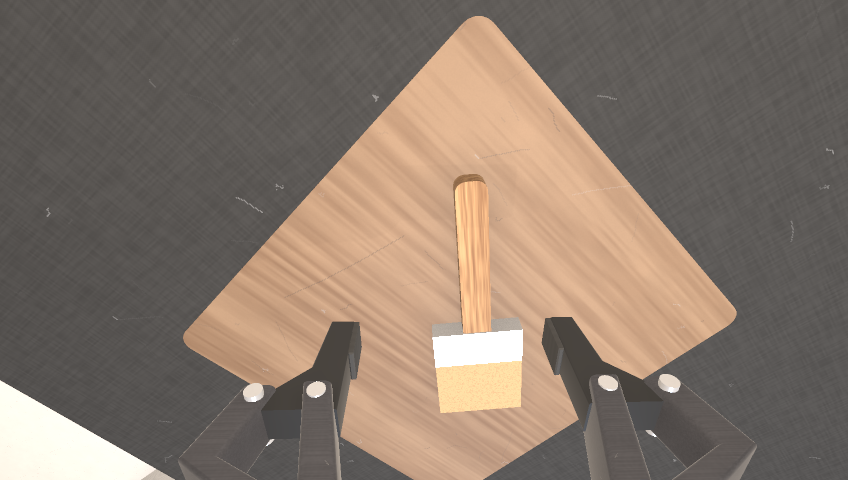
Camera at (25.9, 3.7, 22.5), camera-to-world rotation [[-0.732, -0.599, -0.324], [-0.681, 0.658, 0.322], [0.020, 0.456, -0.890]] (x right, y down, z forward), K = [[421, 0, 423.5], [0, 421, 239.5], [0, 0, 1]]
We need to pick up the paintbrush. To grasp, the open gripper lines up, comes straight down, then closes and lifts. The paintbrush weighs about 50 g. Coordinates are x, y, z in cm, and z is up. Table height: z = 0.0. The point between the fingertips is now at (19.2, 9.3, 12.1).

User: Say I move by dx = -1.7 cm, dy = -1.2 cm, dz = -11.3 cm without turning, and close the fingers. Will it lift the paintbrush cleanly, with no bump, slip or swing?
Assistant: Yes.

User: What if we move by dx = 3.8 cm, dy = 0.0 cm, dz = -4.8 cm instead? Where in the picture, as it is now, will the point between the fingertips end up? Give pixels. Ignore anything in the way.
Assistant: (372, 199)

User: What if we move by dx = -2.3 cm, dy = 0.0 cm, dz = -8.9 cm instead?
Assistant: (470, 243)

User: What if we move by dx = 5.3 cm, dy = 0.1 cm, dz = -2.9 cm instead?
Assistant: (329, 192)

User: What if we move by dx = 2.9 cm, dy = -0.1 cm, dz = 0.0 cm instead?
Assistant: (381, 277)
